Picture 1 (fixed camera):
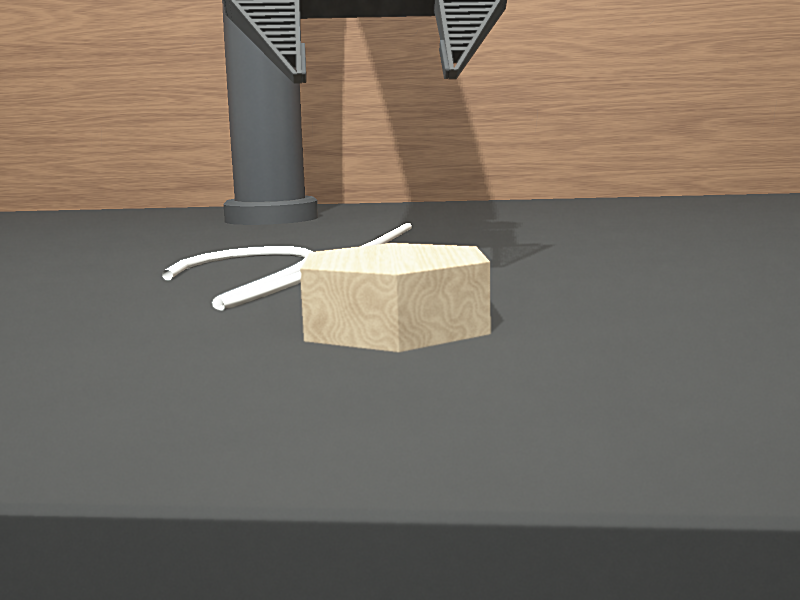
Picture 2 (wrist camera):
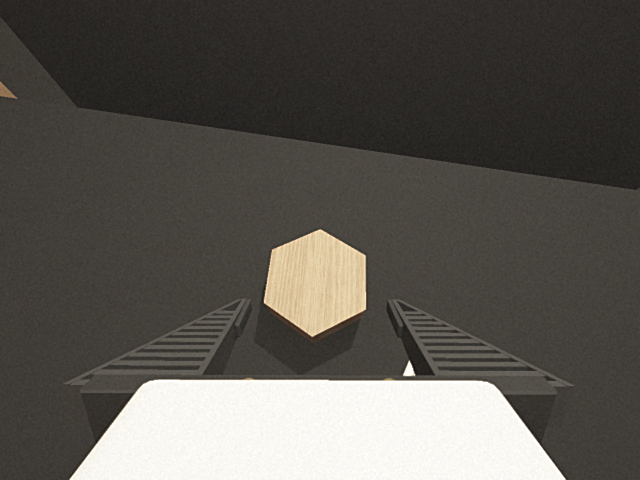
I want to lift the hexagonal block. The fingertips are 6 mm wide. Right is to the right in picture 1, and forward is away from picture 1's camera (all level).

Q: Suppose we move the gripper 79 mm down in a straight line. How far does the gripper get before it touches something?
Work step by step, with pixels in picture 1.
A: Path of the gripper's tip: (375, 76) to (382, 253)
Height above the table: 103 mm to 24 mm
Nothing is in the way.
Answer: All the way
